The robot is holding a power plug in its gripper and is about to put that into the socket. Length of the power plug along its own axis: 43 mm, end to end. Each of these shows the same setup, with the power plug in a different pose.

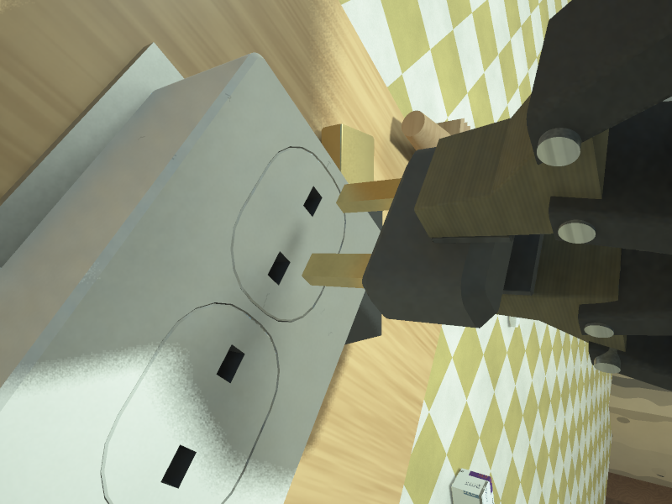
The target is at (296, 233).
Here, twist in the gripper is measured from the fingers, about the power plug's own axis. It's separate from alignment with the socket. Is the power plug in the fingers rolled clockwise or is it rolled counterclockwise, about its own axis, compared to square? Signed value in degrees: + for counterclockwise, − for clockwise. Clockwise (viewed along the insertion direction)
0
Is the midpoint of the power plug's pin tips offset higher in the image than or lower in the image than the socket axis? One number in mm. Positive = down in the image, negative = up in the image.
0.0
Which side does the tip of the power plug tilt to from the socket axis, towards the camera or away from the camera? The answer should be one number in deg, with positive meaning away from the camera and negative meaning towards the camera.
0
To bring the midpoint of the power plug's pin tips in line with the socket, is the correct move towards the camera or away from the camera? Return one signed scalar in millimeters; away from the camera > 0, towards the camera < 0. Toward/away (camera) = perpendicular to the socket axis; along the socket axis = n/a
0.0

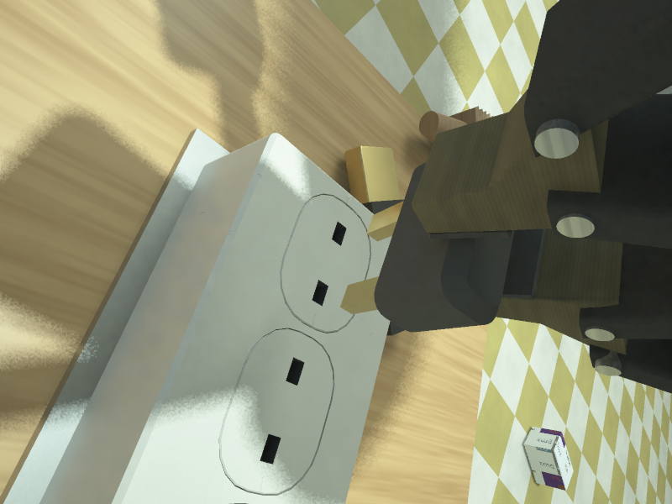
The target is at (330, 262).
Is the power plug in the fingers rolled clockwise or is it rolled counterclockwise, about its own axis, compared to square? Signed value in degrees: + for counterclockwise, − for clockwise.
+4
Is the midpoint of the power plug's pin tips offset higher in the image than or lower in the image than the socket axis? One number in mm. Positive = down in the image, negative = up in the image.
+1.1
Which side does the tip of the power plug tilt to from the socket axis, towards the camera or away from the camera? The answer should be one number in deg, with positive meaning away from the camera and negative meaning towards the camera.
+11
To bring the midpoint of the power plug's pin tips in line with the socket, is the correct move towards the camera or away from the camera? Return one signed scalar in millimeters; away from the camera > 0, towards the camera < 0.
+14.9

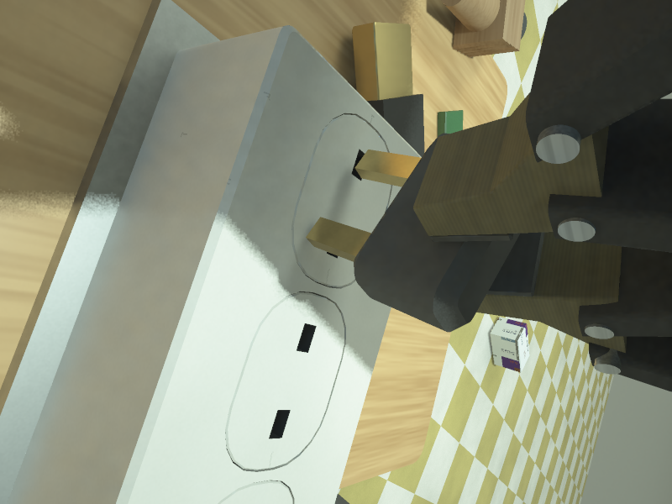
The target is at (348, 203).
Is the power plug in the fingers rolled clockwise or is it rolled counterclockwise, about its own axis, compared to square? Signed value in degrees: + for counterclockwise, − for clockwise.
+3
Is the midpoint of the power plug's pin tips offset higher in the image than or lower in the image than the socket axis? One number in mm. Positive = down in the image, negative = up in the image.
-1.6
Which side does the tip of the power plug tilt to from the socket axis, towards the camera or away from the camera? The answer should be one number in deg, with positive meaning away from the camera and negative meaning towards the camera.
+4
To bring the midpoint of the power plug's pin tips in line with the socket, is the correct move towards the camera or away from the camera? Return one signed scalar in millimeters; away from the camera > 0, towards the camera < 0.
+6.4

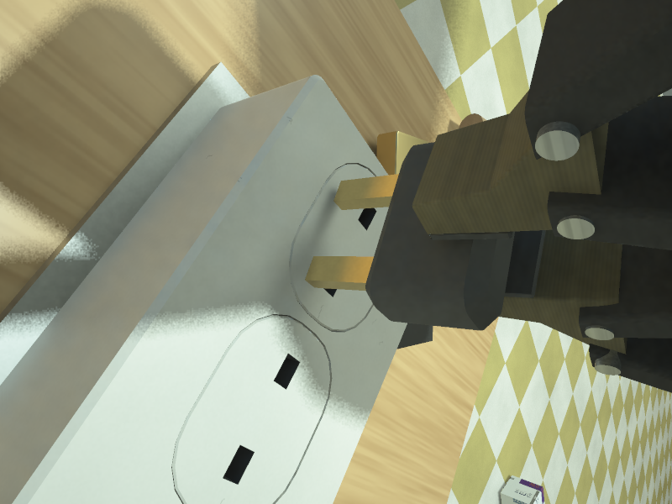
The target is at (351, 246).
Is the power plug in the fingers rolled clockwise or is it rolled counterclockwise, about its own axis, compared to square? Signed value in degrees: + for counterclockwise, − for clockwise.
+7
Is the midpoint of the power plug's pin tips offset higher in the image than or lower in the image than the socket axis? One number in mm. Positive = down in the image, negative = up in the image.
-3.7
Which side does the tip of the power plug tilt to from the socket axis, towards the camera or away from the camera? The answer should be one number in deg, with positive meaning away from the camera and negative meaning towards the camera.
-7
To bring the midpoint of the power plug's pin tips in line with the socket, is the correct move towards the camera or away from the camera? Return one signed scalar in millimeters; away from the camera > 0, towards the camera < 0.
+11.9

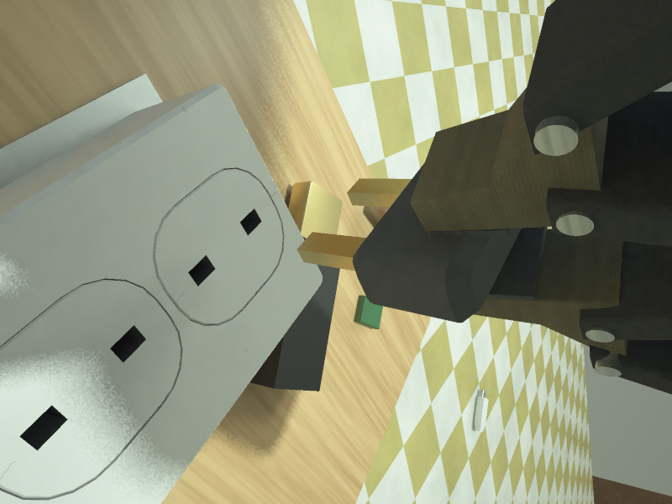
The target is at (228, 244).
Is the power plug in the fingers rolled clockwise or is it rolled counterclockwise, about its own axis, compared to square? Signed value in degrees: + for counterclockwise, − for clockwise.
-12
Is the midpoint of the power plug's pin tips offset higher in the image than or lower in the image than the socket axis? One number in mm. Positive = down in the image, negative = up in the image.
-6.1
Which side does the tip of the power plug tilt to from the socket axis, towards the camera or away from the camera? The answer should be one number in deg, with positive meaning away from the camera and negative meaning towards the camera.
+3
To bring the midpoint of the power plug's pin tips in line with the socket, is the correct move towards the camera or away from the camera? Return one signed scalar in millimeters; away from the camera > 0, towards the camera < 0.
-6.9

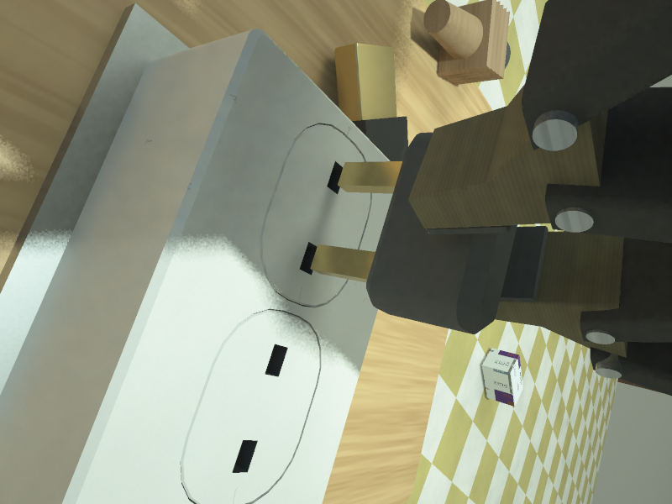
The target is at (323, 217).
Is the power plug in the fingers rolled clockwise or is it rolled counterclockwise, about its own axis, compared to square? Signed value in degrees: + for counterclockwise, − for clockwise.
+17
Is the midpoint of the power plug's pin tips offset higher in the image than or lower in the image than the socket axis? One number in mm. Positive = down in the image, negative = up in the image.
-0.2
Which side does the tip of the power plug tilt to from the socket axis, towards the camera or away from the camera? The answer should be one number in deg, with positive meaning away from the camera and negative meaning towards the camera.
0
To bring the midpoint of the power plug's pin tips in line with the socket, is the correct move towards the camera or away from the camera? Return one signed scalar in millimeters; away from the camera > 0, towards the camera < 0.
-0.1

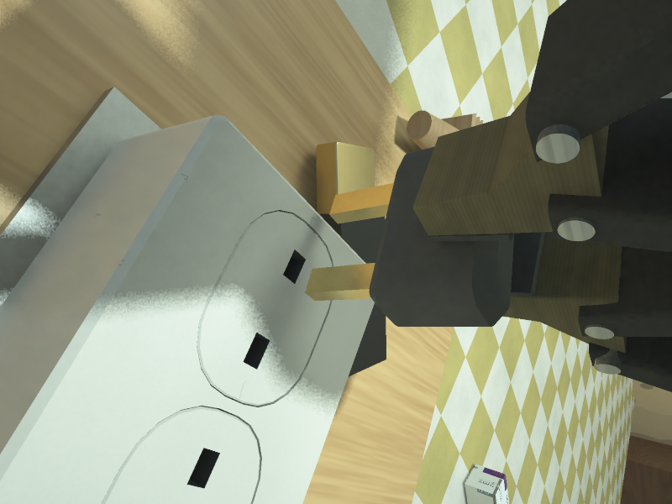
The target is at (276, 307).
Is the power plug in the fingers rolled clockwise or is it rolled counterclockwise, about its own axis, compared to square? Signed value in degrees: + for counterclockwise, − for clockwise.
+4
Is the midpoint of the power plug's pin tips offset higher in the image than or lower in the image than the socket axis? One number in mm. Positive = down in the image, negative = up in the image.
-15.8
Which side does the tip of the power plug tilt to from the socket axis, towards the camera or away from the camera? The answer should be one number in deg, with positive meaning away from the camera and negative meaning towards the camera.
-4
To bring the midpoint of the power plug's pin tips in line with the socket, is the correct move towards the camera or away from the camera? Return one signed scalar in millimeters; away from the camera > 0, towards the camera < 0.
-8.2

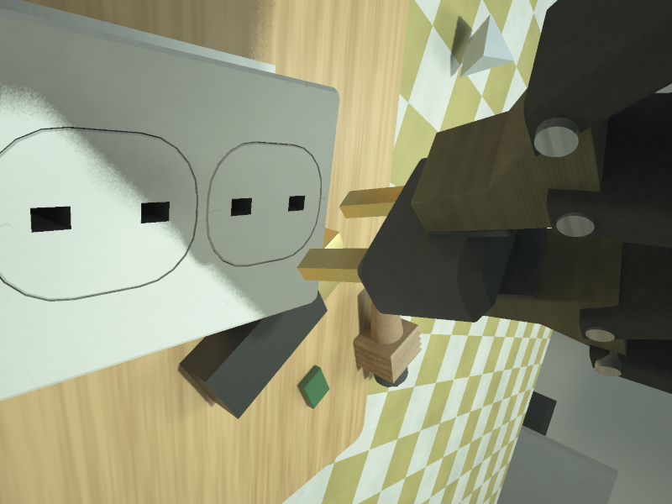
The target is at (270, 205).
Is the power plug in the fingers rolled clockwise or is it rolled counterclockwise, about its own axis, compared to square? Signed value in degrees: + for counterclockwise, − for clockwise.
-10
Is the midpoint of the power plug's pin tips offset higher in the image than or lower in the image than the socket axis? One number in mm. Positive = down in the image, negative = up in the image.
+2.9
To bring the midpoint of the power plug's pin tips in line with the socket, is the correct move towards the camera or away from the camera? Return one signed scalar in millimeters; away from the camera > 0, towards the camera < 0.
+7.5
